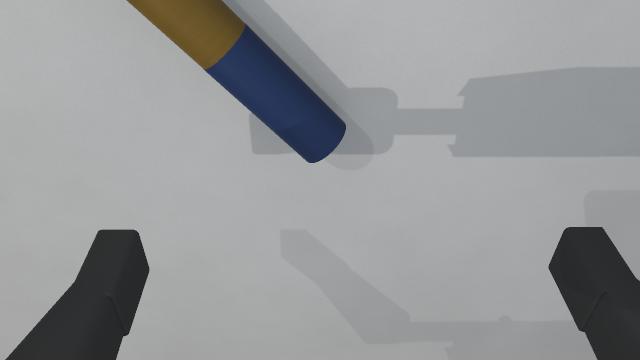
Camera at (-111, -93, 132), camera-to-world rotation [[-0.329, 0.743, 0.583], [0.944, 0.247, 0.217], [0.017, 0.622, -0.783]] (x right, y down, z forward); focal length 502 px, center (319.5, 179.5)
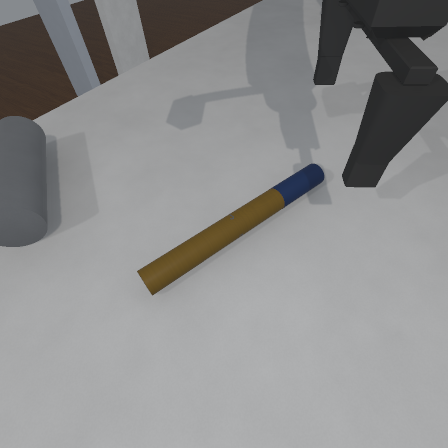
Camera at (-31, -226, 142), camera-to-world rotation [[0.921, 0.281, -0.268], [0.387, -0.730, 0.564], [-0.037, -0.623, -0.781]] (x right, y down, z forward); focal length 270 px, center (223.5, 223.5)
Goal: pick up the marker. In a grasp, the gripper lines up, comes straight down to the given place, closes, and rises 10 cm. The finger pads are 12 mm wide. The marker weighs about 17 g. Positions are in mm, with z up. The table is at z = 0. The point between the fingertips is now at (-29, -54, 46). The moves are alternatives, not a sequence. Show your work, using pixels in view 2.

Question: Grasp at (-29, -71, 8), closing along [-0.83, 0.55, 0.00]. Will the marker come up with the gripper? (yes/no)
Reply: Open fingertips: (271, 148) and (378, 228)
Their height above the table: 8 mm
Way in: clear.
The fingers overlap it by 8 mm from their tips.
Width at the pads: 15 mm
Once gripped, the pads press on it about 5° from head-on.
Weight: about 17 g
Center of mass: (242, 220), 64 mm horizontally from the middle of where it's gripped
The pads can hold that.
Answer: yes

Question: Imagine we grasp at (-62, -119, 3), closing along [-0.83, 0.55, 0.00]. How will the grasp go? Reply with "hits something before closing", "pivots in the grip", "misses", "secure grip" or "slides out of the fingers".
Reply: Open fingertips: (211, 180) and (306, 280)
Their height above the table: 3 mm
Way in: clear.
The fingers overlap it by 13 mm from their tips.
Width at the pads: 15 mm
Once gripped, the pads press on it head-on.
Weight: about 17 g
Center of mass: (242, 220), 6 mm horizontally from the middle of where it's gripped
The pads can hold that.
Answer: secure grip

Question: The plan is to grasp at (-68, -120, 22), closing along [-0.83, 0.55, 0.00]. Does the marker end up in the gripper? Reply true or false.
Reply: Open fingertips: (200, 159) and (300, 261)
Their height above the table: 22 mm
Way in: clear.
Between the pads: nothing. They close 6 mm short of it.
Answer: false
